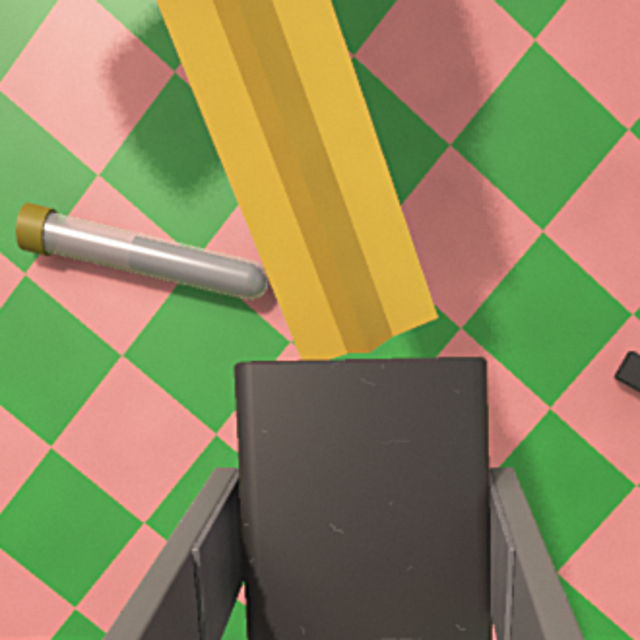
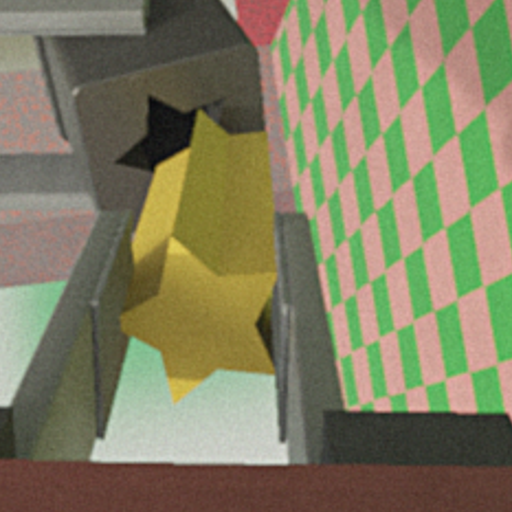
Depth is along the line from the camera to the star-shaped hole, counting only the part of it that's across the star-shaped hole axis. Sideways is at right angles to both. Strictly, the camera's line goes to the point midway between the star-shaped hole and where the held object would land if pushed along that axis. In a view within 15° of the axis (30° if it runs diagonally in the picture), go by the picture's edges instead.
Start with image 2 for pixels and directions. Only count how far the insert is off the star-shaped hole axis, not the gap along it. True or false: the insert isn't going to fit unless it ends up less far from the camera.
True
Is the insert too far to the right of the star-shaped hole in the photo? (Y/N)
Y
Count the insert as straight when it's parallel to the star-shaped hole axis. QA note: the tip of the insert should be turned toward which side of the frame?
Left
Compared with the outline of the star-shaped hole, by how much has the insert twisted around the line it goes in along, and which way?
Clockwise, 9.4°.
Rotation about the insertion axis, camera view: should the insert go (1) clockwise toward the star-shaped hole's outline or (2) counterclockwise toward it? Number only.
2
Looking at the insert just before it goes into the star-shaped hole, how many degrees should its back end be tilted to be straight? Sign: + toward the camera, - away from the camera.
-24.0°
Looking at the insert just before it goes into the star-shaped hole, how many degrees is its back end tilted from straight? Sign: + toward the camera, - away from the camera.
+24.0°
